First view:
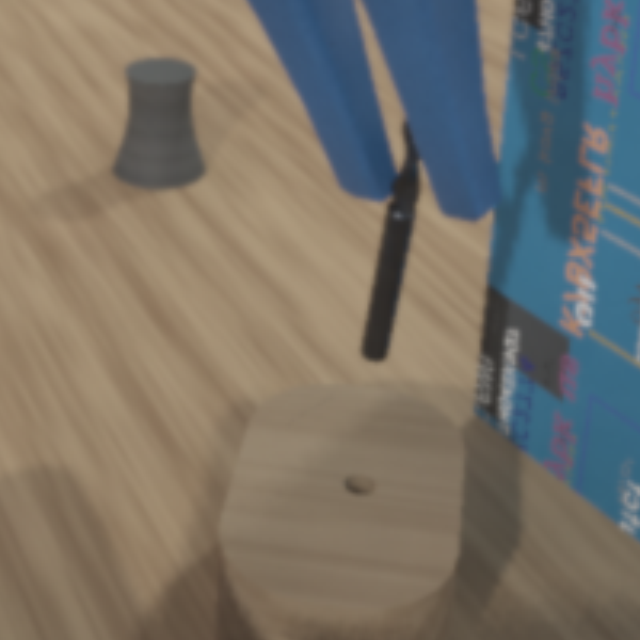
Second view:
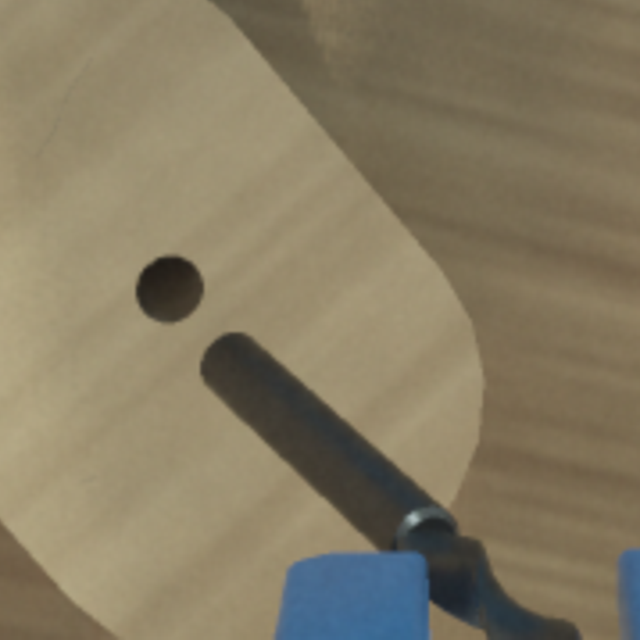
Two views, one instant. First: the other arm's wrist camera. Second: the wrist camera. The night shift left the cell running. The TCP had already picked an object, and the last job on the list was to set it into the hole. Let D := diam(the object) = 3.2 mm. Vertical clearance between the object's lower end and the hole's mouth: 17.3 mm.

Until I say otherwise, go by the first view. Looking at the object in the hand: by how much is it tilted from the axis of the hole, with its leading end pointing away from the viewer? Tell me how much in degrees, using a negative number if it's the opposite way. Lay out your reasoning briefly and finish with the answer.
If it were straight, the object would be seen about 58° from end-on
It's seen about 45° from end-on
Its tail end leans 58 - 45 = 13° toward the viewer, so its leading end points away from the viewer
So: 13

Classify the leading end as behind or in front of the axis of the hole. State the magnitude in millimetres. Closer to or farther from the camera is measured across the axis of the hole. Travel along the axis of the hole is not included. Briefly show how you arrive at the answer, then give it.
The first view: leading end at [373, 353], hole at [359, 484]
The second view: leading end at [228, 361], hole at [169, 289]
Let g be the gap along the axis, d the offset away from the first view's camera, and s the offset to the right in the first view
s ≈ 0.5 mm
In the first view it looks 14.1 mm out along the axis: 0.8 g + 0.6 d = 14.1
In the second view it looks 4.4 mm out along the axis: 0.29 g - 0.94 d - 0.17 s = 4.4
Solving: g = 17.2 mm, d = 0.5 mm
So: behind, 0.5 mm

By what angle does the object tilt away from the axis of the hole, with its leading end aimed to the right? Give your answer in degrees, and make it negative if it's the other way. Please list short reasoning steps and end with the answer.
Leading end at [373, 353]
30 mm back along its center line: [413, 144]
If it were straight, that would be at [391, 107]
The difference has a component of 24.2 px to the right
At about 9.72 px/mm, that's 24.2 / 9.72 = 2.5 mm
Its tail end leans asin(2.5 / 30) = 5° that way, so its leading end points to the left
So: -5

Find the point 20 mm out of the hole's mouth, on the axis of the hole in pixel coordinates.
[370, 334]

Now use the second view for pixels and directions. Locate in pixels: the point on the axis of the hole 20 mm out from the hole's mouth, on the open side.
[236, 390]

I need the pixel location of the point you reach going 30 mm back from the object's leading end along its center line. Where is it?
[520, 629]

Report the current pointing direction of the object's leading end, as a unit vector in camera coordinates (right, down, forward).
[-0.43, -0.16, 0.89]

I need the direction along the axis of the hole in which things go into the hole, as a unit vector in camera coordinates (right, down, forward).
[-0.22, -0.05, 0.97]

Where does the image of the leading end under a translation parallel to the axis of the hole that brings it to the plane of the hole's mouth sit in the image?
[171, 277]

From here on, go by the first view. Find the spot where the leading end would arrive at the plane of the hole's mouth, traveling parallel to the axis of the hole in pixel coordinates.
[364, 483]

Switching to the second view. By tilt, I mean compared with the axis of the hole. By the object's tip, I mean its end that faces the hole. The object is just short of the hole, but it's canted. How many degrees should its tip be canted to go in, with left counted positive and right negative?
-13°

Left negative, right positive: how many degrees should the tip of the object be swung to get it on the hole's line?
13°
